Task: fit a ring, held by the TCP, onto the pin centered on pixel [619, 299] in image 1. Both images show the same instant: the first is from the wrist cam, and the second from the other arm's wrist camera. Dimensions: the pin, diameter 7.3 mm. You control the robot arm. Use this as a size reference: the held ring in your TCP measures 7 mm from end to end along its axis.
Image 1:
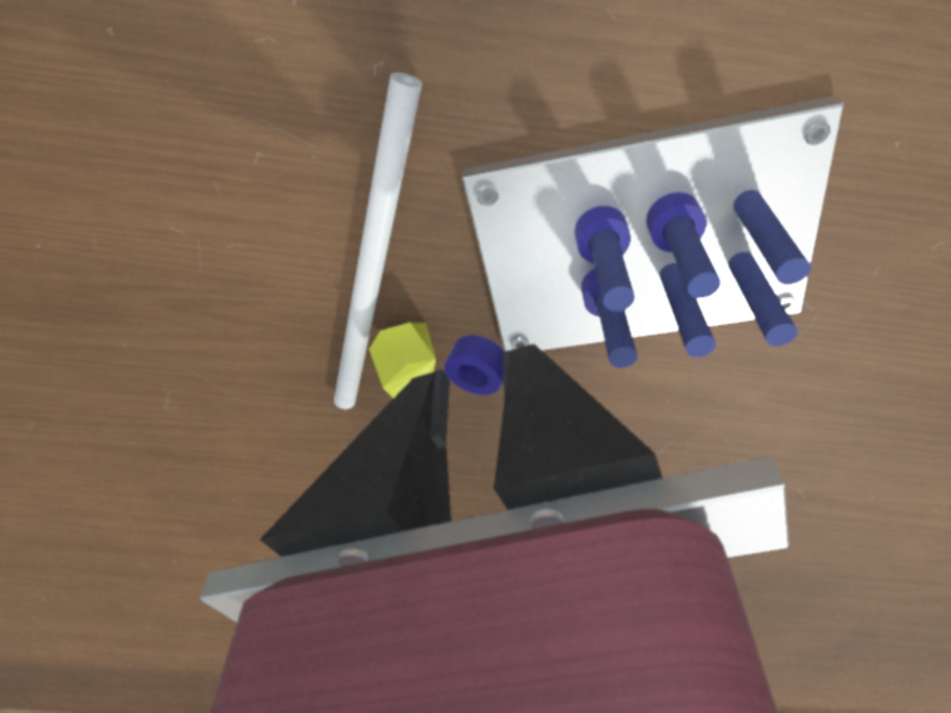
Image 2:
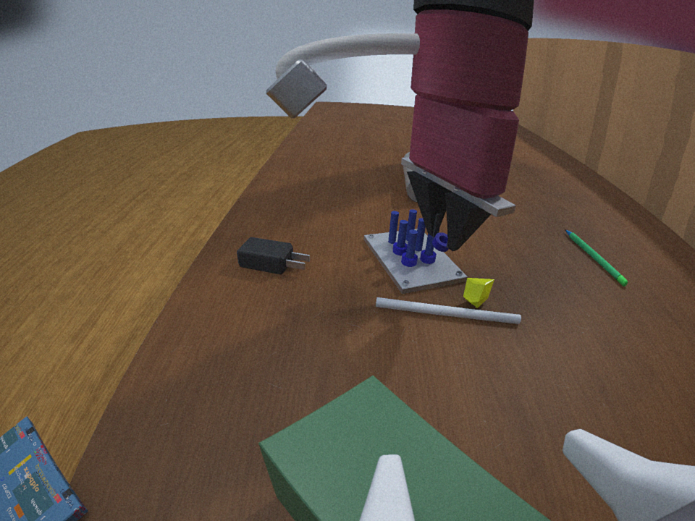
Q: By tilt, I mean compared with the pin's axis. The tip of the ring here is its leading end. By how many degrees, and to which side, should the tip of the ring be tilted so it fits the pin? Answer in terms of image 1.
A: 20.3° to the left

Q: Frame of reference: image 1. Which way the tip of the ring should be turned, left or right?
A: It should be turned to the left.

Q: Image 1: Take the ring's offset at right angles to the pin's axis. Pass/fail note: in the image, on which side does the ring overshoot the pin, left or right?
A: Left

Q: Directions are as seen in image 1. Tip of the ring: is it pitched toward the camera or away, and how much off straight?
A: Toward, 4.9°

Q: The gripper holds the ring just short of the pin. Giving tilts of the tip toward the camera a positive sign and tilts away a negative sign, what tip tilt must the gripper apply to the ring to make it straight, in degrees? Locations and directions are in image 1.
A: -4.9°

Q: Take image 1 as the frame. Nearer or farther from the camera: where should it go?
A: nearer
